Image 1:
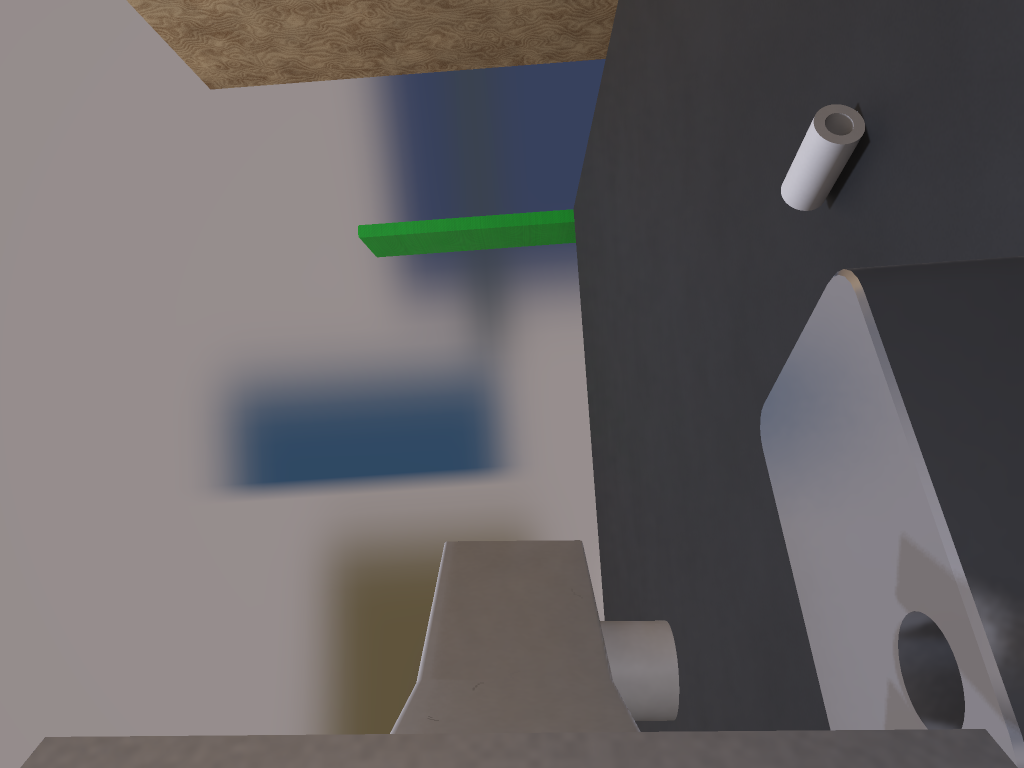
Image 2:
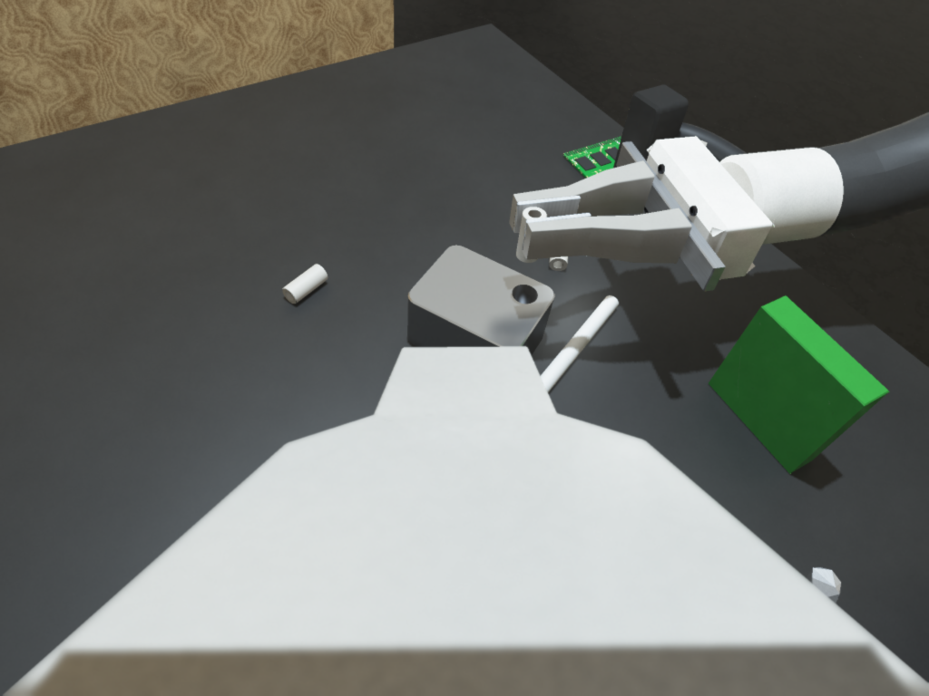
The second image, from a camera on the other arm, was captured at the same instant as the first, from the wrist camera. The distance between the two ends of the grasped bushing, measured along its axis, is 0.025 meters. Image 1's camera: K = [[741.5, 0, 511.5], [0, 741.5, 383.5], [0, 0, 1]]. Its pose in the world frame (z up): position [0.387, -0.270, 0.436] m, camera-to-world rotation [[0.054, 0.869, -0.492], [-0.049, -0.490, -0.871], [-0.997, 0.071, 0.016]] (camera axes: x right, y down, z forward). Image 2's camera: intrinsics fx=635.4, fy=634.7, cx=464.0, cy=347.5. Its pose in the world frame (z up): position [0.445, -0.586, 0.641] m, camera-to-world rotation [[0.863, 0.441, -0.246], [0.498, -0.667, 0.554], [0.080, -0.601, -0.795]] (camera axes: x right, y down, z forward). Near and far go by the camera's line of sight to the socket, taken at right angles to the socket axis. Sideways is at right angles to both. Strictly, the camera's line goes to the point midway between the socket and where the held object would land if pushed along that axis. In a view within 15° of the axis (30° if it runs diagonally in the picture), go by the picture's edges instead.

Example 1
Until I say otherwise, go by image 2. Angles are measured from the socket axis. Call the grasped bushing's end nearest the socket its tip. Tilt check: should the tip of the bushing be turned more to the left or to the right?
left
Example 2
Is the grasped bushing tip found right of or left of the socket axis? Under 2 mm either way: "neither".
left
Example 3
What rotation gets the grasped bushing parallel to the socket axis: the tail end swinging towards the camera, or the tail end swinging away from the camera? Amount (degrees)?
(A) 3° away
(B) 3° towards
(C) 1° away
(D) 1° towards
B
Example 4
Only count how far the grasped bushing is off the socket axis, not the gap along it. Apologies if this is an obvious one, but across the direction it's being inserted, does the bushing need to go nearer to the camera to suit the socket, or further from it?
further
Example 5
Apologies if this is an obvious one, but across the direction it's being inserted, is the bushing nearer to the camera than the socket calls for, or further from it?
nearer
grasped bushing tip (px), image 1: (668, 669)
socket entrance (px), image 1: (928, 674)
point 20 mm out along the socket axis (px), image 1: (755, 685)
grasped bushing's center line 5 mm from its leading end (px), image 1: (627, 669)
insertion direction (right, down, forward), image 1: [1.00, -0.07, -0.02]
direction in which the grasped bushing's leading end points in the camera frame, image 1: [1.00, -0.01, 0.00]
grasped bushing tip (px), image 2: (527, 255)
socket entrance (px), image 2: (524, 294)
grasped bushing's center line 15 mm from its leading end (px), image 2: (531, 231)
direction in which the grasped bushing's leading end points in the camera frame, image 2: [-0.06, 0.65, 0.76]
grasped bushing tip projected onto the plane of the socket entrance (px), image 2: (518, 294)
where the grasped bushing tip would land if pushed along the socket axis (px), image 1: (913, 653)
